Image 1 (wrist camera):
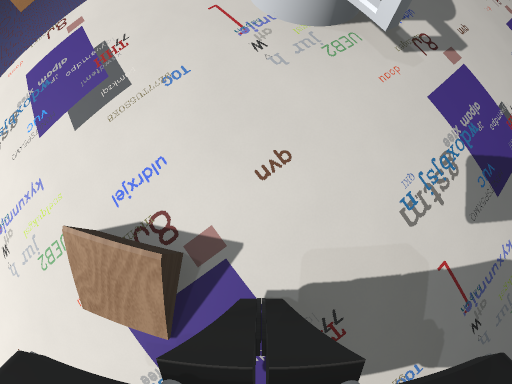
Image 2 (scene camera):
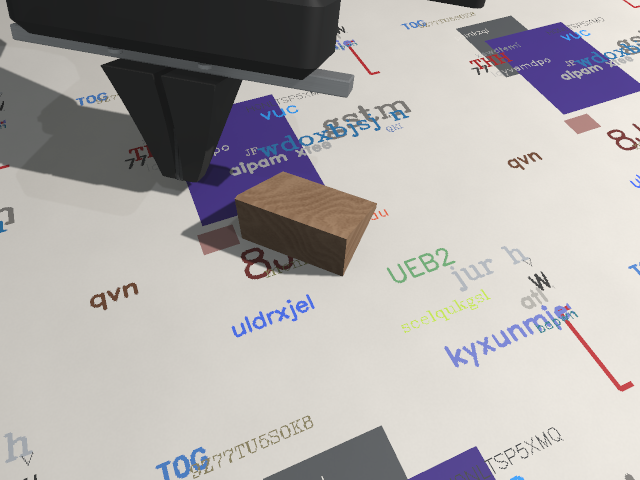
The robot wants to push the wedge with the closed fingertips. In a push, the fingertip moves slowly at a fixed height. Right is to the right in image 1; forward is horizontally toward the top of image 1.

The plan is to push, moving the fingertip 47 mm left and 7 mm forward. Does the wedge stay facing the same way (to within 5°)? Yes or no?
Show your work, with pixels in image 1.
The push goes from (261, 306) to (143, 283).
In image 1, it goes mostly left.
The center of mass is at (121, 274).
The push's line passes through the center of mass.
Pushing left, through the center of mass, slides it with almost no turn.
Answer: Yes
